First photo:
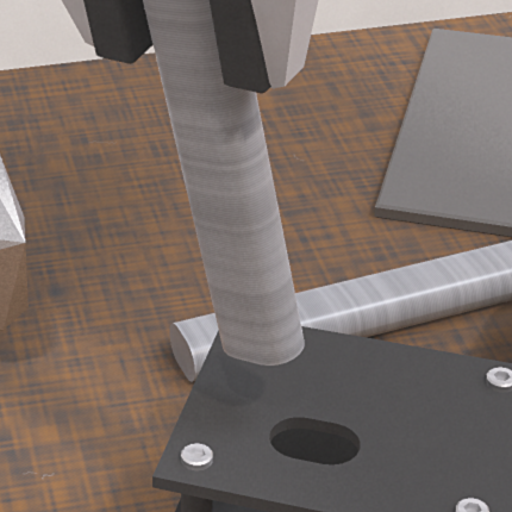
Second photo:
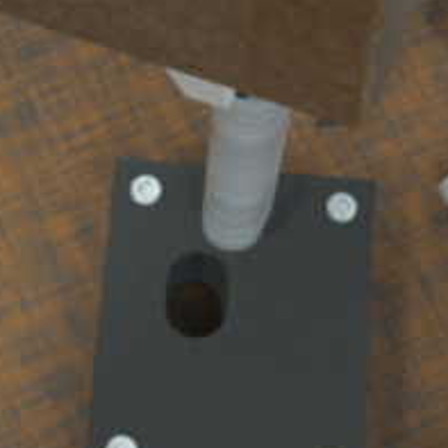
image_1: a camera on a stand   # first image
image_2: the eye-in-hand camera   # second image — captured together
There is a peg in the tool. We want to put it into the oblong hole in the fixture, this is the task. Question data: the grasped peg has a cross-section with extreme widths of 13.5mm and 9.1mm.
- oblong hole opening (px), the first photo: [314, 440]
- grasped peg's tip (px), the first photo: [263, 344]
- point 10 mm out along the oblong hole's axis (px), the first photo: [317, 391]
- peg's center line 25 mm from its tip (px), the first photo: [234, 209]
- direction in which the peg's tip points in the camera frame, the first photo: [0.21, 0.80, 0.56]
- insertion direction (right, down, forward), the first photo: [0.02, 0.79, 0.61]
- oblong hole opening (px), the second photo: [197, 294]
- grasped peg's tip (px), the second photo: [237, 212]
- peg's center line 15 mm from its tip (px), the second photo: [245, 160]
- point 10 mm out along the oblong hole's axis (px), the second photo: [199, 278]
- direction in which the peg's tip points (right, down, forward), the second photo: [-0.10, 0.46, 0.88]
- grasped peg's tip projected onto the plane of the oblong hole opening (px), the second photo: [231, 237]
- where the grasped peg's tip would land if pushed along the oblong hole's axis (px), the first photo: [260, 409]
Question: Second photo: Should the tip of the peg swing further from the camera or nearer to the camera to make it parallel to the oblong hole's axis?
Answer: further
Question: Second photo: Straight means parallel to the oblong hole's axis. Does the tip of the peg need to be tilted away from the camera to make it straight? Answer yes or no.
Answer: yes
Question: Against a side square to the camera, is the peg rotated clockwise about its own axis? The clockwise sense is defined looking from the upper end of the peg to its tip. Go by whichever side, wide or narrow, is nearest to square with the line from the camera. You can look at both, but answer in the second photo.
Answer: yes
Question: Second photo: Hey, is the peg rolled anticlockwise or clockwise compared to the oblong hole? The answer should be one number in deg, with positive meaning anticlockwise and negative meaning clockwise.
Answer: -18
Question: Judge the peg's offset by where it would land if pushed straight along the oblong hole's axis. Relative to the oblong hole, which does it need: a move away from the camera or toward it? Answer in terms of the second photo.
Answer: toward
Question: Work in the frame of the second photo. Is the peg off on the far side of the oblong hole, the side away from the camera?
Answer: Yes
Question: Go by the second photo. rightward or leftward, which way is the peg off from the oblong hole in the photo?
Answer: rightward
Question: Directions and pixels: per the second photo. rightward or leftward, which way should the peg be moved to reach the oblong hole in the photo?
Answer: leftward
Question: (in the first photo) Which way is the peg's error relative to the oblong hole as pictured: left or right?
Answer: Left
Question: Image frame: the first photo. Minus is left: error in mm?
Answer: -8.8 mm
